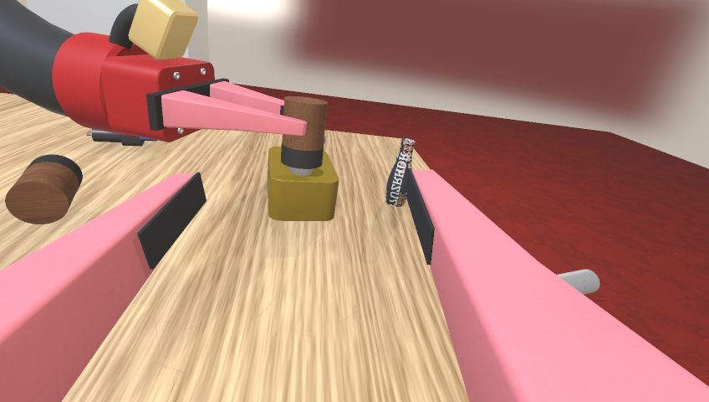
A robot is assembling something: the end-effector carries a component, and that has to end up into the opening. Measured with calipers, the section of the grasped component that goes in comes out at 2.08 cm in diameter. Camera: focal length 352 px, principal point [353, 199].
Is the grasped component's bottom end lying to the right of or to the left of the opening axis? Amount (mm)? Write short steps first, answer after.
Tip at [300, 172], opening at [309, 171]
Gap along the axis ≈ 3.3 mm
Pushed straight in, it lands at [300, 175]
Its miss has a component of 8.8 px left
Scale that way ≈ 1.24 px/mm
Offset = 8.8 / 1.24 = 7.1 mm
=> left, 7.1 mm
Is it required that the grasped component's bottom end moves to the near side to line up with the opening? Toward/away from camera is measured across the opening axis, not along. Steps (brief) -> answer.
Tip at [300, 172], opening at [309, 171]
Gap along the axis ≈ 3.3 mm
Pushed straight in, it lands at [300, 175]
Its miss has a component of 5.6 px to the near side
Scale that way ≈ 0.47 px/mm
Offset = 5.6 / 0.47 = 11.9 mm
=> no
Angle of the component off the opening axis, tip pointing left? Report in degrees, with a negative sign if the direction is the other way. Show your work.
Tip at [300, 172]
50 mm back along its center line: [305, 108]
If it were straight, that would be at [306, 108]
The difference has a component of 0.5 px left
At about 1.38 px/mm, that's 0.5 / 1.38 = 0.4 mm
Its top leans asin(0.4 / 50) = 0° that way
=> 0
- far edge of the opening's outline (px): [310, 166]
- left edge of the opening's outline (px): [295, 169]
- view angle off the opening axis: 68 degrees
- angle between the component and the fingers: 89 degrees
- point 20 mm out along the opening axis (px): [311, 148]
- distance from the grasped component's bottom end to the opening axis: 13.8 mm
